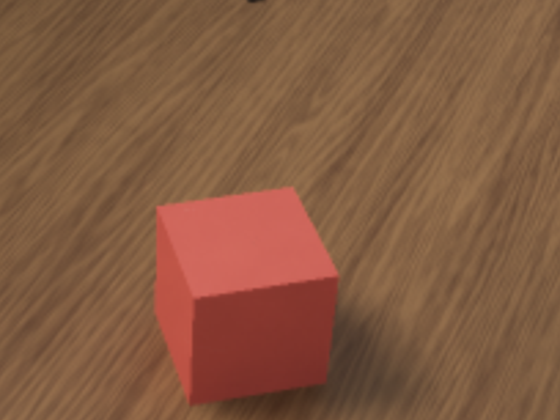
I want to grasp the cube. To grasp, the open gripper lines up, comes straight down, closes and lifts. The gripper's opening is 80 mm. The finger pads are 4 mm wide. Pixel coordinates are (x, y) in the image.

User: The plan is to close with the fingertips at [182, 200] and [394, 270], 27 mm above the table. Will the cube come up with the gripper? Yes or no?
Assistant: No
